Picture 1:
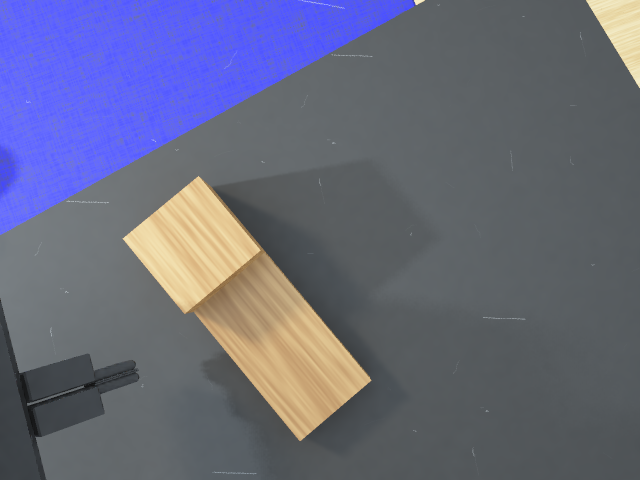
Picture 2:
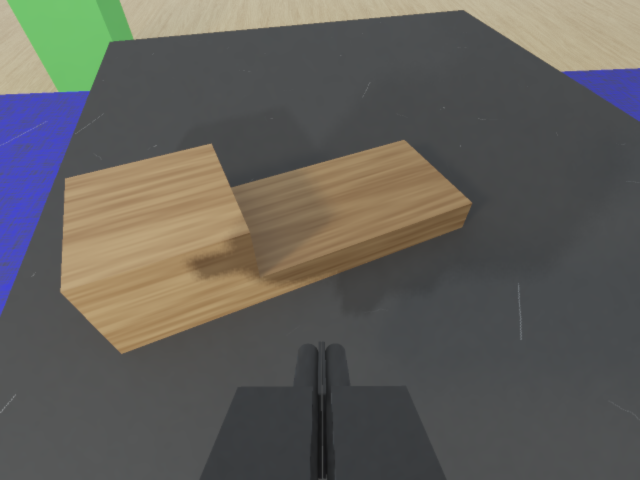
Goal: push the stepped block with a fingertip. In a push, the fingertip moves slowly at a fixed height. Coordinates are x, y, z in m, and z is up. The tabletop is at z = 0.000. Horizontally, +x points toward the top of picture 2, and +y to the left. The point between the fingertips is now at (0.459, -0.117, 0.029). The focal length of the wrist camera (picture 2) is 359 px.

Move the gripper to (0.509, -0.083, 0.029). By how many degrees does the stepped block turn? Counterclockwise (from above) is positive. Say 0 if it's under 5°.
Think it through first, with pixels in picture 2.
The push goes from (321, 374) to (232, 245).
In picture 2, it goes mostly up.
The center of mass is at (249, 226). Projected to the push's height, it's at (245, 206).
The push's line passes left of the center of mass.
Pushing up, left of the center of mass, turns it clockwise.
Answer: -9
